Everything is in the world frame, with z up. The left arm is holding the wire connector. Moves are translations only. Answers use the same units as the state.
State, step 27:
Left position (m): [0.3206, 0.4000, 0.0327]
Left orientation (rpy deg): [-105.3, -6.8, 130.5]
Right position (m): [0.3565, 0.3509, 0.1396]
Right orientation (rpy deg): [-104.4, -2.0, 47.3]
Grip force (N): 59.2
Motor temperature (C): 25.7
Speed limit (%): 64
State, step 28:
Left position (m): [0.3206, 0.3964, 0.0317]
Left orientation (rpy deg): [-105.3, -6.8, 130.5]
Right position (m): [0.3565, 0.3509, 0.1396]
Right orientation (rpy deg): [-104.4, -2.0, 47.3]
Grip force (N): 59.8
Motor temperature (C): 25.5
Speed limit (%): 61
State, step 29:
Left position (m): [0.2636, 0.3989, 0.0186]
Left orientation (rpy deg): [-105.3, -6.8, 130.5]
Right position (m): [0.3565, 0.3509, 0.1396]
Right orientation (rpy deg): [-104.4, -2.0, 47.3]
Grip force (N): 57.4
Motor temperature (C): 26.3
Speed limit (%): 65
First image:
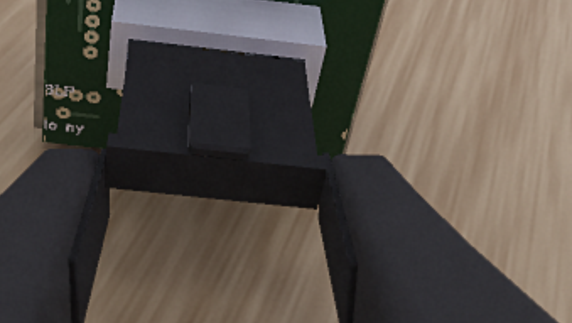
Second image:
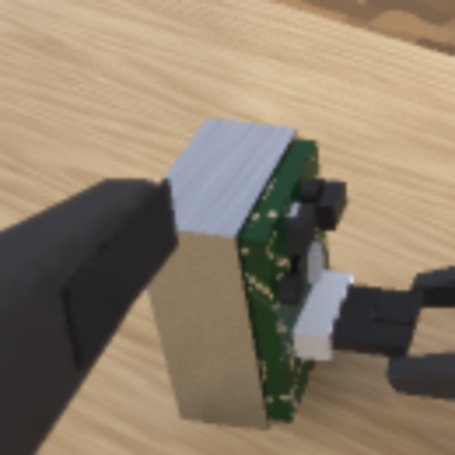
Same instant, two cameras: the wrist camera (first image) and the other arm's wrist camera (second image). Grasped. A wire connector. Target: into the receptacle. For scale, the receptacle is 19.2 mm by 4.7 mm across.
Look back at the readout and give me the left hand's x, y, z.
[0.2636, 0.3989, 0.0186]

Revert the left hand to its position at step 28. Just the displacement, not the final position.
[0.0570, -0.0025, 0.0131]
